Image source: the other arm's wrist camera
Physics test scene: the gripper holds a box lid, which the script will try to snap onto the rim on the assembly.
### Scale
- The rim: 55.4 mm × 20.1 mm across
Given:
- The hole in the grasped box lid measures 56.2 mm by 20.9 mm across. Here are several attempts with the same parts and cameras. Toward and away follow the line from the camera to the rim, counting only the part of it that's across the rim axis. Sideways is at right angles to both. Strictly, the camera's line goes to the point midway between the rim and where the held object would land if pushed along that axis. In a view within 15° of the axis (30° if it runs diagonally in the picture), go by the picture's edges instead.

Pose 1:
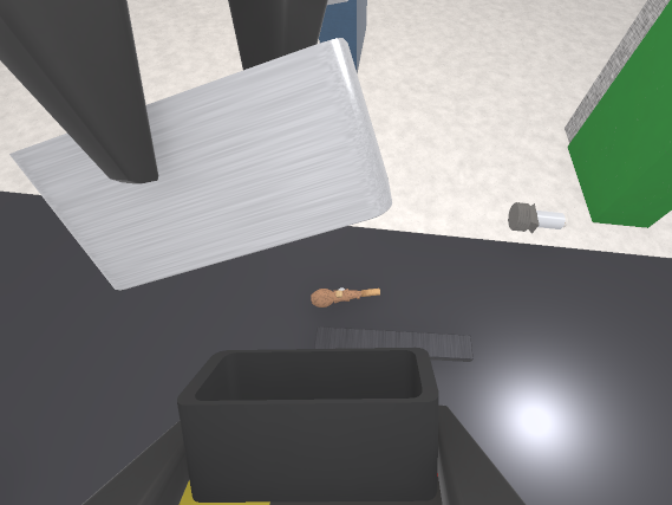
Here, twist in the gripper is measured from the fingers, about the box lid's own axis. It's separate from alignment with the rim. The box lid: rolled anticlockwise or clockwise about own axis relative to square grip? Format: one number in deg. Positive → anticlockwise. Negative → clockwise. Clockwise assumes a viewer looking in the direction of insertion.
+23

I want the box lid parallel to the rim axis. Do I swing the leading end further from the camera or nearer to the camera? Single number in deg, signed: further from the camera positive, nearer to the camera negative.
-9

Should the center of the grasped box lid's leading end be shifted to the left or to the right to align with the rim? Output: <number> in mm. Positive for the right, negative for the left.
+9.2

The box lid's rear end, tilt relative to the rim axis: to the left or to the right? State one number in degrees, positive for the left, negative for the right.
+19
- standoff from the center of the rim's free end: 34.3 mm

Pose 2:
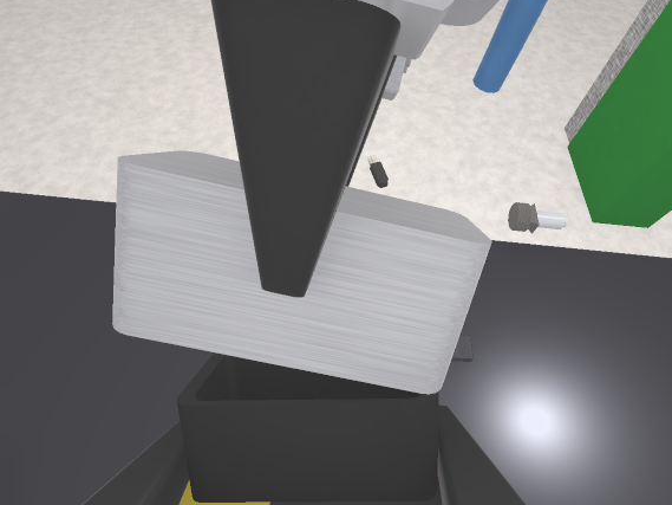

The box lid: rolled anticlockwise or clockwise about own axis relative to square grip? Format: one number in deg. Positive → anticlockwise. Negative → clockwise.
0

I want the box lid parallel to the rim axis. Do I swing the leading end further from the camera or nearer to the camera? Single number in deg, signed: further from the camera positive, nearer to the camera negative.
-7

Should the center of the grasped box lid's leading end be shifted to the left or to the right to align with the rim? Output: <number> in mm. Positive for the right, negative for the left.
+3.6

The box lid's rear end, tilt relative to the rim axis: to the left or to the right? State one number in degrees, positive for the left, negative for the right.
-13
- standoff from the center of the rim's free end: 16.0 mm

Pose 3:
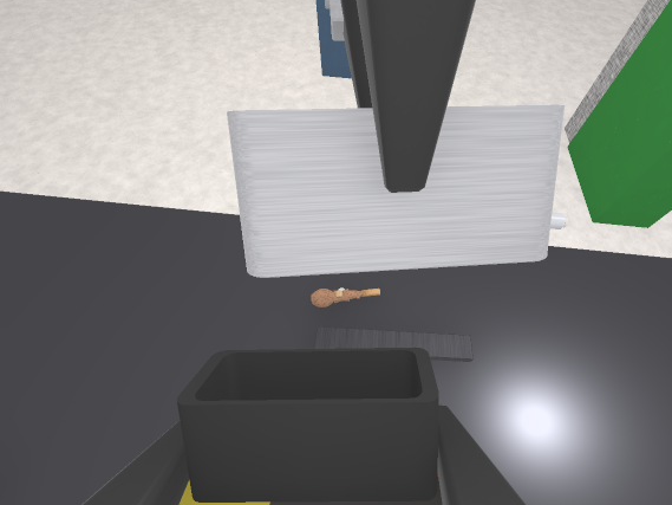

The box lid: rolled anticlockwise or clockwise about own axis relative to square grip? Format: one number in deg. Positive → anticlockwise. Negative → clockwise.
0

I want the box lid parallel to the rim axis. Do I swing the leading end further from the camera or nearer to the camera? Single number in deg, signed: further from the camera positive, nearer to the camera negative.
-4

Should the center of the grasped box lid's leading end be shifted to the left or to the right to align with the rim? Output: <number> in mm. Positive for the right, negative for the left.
-19.2

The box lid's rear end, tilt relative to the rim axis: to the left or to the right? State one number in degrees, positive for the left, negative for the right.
0
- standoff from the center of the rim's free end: 29.1 mm

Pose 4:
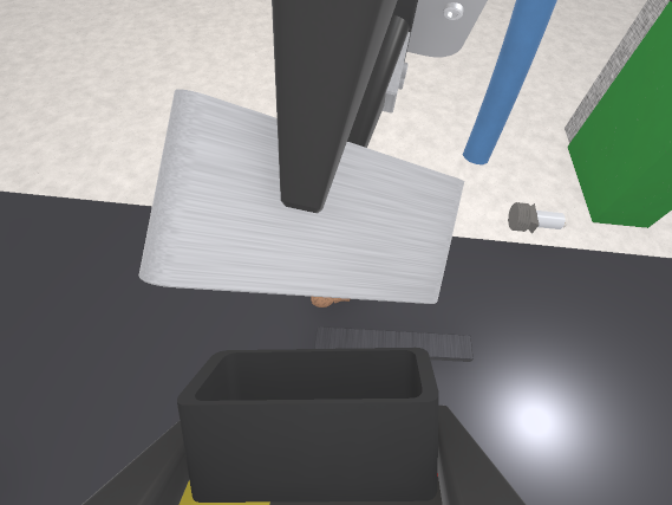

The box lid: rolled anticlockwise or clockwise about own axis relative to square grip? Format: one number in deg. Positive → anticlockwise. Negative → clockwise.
+30

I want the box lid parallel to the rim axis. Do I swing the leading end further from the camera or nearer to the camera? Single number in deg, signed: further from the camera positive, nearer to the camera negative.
+6

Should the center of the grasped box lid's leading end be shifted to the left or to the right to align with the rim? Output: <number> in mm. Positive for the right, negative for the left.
+0.2

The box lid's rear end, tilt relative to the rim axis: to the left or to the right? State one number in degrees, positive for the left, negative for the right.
-15
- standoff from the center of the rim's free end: 23.6 mm

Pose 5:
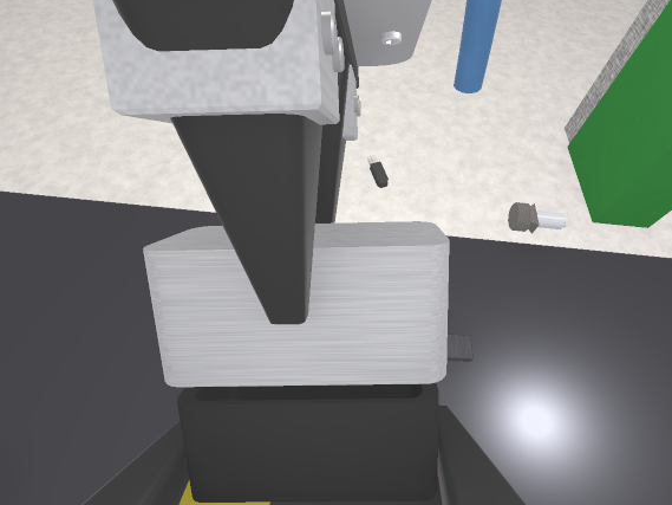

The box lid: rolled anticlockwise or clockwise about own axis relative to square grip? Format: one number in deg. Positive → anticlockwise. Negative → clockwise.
0

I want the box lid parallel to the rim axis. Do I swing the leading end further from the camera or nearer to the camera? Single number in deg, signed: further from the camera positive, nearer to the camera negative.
0

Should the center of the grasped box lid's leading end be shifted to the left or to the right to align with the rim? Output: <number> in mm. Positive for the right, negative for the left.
0.0

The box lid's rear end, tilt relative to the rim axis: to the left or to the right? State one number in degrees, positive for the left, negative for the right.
0
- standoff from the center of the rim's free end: 5.0 mm

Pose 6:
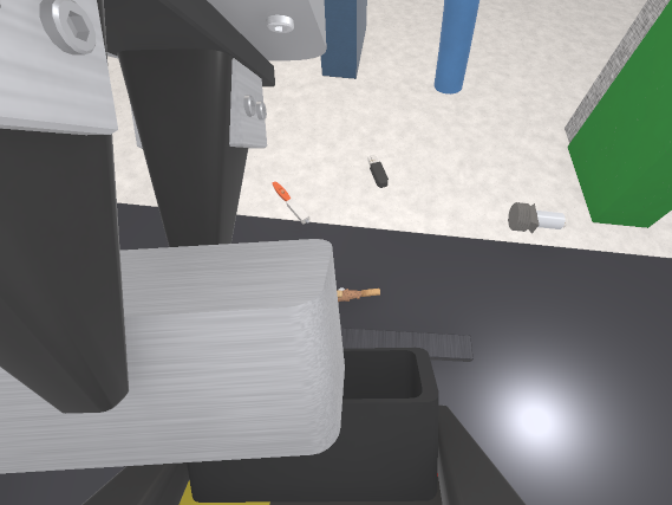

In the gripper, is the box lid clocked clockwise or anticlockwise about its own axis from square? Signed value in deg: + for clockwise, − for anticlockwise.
0

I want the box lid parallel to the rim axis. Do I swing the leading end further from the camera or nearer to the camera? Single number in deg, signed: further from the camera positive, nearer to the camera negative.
-8

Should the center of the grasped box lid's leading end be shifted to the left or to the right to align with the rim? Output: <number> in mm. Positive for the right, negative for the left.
+24.6

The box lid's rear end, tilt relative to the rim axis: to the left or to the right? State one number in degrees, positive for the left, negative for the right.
+5
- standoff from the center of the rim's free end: 3.1 mm
